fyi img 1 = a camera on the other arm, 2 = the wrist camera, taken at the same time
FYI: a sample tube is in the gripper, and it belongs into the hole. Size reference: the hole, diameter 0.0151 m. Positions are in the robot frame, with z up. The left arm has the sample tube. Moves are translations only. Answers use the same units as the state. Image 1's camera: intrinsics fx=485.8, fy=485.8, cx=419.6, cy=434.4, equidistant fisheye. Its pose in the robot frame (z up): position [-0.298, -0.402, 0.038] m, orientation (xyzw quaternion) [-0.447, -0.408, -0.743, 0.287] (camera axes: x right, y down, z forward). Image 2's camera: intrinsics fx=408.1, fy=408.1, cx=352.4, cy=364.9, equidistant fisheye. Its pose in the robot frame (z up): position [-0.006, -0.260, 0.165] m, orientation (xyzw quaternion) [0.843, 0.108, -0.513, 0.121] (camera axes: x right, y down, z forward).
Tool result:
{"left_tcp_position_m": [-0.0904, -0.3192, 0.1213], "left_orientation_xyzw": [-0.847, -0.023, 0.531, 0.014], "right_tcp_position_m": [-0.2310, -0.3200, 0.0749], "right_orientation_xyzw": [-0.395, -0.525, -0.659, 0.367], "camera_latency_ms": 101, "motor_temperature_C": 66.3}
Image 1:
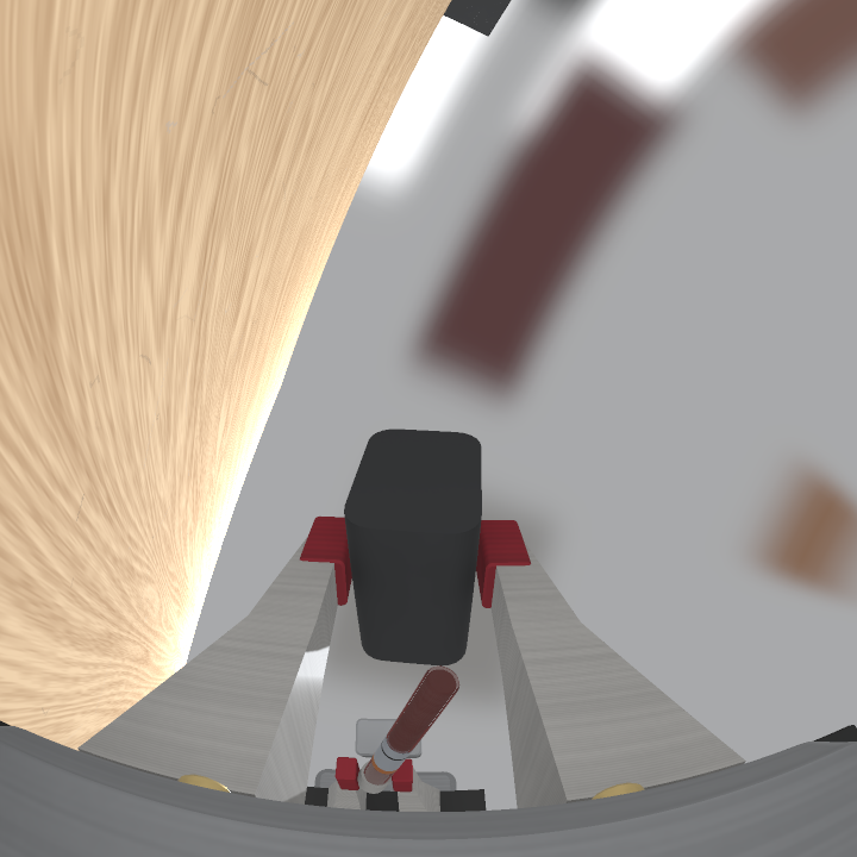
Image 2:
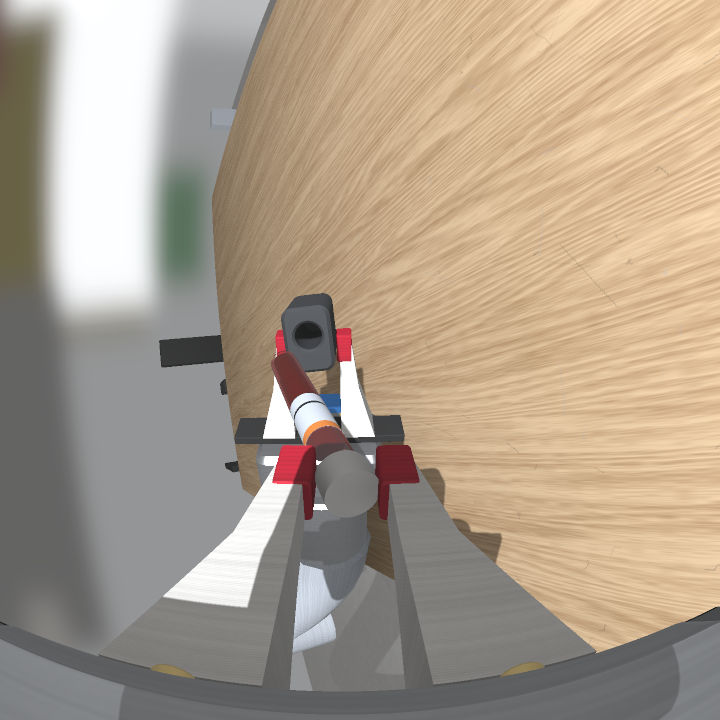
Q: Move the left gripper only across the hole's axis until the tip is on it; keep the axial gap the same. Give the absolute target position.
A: [-0.0869, -0.3159, 0.1141]
